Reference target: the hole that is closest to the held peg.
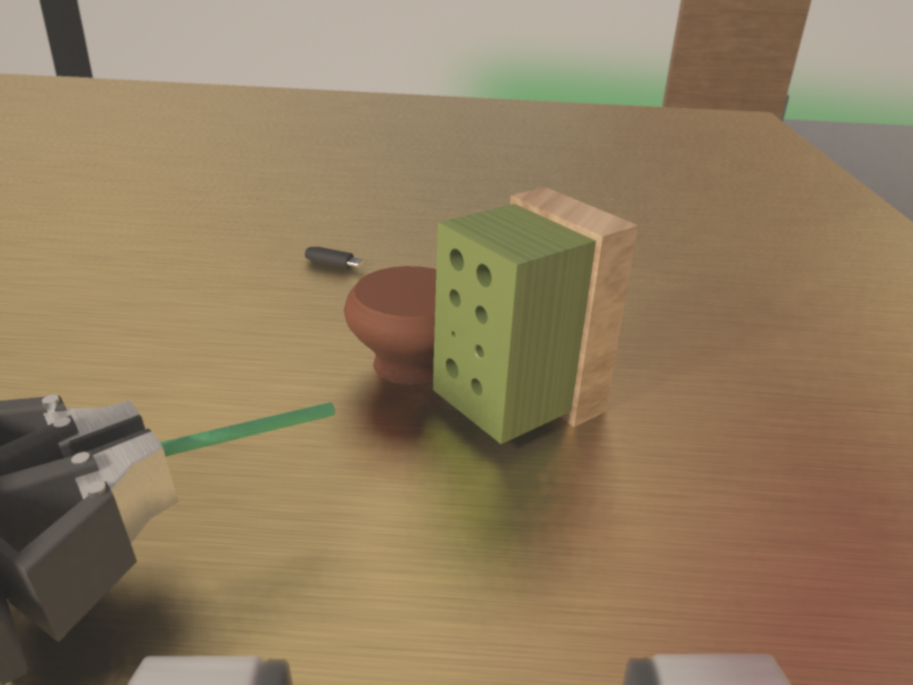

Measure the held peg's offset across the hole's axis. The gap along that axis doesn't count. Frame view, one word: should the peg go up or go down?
up

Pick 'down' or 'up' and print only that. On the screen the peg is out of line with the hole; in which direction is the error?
down

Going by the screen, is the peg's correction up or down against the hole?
The correction is up on the screen.

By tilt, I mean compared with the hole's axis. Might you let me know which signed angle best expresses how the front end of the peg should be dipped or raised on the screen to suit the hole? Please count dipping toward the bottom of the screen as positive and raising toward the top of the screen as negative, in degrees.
-7°

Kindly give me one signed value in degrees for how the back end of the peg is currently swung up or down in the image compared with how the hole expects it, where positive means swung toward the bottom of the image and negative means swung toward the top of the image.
-7°

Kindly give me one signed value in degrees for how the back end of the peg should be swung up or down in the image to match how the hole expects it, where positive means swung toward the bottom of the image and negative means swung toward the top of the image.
+7°

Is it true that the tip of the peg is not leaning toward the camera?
No

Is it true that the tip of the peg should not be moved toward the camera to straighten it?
Yes
